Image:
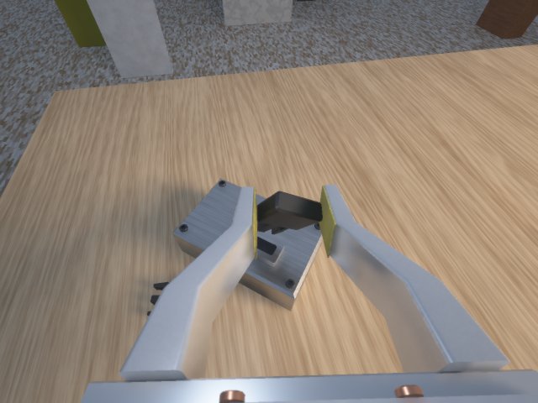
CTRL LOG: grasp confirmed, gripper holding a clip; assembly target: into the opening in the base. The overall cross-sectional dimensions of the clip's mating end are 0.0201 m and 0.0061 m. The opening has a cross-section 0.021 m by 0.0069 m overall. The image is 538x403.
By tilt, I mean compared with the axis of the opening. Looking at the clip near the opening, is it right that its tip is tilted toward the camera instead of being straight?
No

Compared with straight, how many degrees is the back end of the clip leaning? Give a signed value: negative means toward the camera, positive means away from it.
-18°

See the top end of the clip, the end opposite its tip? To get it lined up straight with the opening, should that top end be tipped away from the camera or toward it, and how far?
Away from the camera, 18 degrees.

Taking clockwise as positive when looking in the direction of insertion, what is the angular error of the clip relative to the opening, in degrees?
-30°

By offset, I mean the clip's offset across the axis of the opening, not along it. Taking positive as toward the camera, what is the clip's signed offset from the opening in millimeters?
-1.6 mm

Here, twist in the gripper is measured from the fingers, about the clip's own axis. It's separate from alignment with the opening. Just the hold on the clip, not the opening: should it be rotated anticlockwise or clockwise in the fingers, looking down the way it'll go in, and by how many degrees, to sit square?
Anticlockwise, 5°

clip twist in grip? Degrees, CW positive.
+5°

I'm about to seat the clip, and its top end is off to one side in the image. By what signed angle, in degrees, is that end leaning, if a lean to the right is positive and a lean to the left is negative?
28°

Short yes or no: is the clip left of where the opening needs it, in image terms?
No
